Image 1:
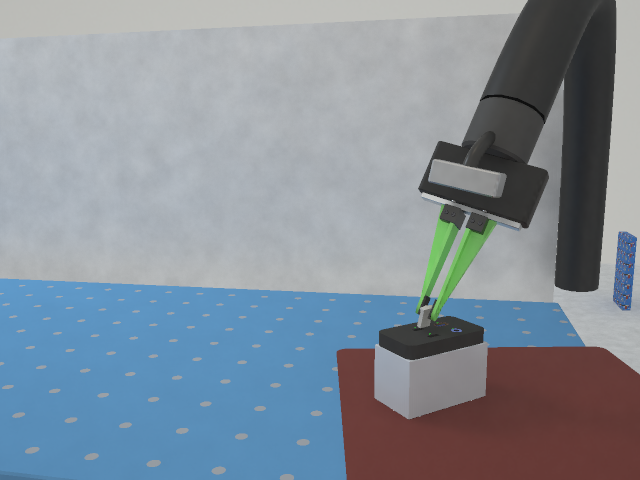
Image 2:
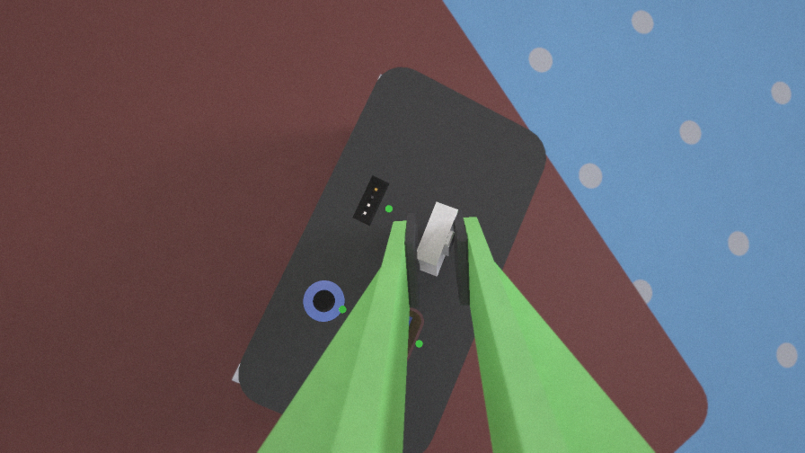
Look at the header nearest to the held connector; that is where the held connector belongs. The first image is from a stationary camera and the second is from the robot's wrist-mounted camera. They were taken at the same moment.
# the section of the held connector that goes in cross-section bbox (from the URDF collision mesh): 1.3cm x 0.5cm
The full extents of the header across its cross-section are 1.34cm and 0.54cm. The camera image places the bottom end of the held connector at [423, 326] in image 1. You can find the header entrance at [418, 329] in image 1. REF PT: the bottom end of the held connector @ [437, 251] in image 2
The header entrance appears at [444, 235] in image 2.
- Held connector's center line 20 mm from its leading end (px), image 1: [426, 309]
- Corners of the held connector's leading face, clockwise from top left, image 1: [416, 326], [426, 323], [429, 325], [420, 328]
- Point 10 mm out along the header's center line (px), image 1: [418, 320]
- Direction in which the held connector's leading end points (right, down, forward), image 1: [-0.11, 0.89, 0.44]
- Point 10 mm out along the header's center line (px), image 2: [454, 233]
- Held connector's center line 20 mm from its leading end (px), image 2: [436, 236]
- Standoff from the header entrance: 2.9 mm
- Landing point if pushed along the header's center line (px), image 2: [434, 252]
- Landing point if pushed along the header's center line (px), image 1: [423, 328]
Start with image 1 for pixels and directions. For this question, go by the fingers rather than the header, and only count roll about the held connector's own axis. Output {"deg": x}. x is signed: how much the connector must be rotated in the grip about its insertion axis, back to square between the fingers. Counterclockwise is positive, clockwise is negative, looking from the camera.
{"deg": 24}
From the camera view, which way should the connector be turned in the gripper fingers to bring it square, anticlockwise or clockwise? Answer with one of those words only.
anticlockwise
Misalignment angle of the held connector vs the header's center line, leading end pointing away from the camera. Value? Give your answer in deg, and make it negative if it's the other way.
14
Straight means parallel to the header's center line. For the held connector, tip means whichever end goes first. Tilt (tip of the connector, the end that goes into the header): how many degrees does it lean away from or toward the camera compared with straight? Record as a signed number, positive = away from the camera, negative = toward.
14°
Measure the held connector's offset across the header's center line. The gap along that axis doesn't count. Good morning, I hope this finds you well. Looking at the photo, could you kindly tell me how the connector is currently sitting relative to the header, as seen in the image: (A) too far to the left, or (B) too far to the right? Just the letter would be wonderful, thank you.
B
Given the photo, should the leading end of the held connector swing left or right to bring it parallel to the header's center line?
Right
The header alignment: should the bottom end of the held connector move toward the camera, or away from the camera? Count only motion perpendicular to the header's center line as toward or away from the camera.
Toward
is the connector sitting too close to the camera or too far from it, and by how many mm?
too far from the camera, 2.9 mm
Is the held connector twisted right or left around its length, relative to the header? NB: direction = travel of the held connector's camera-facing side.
Right
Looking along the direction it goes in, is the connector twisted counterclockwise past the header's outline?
Yes.
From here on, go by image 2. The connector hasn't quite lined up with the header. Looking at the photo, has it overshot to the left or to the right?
It has overshot to the left.
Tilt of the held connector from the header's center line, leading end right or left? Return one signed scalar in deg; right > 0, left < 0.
15
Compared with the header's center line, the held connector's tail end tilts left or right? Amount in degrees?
Left, 15°
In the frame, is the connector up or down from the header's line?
It's down from the line in the frame.
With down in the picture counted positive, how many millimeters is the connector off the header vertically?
4.7 mm
